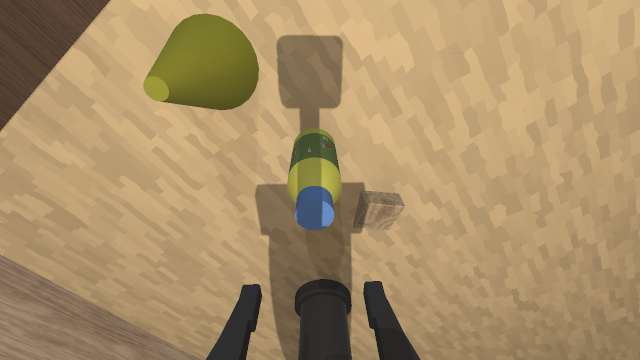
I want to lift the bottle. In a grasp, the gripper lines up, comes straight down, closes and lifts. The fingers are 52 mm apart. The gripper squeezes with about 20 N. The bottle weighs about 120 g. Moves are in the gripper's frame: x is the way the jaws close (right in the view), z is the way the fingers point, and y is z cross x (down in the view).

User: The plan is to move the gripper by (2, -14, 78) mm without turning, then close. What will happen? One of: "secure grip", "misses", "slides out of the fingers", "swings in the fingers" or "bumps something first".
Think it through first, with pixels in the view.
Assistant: Open fingertips: (280, 185) and (350, 184)
Their height above the table: 103 mm
Way in: clear.
The fingers overlap it by 17 mm from their tips.
They meet a corner or a slope.
That's too steep for friction to hold.
Answer: slides out of the fingers

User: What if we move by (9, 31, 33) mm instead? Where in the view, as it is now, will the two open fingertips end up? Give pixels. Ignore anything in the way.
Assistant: (288, 277) and (365, 275)

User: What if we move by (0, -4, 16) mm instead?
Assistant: (265, 259) and (359, 257)

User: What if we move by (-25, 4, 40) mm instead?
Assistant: (233, 241) and (313, 239)
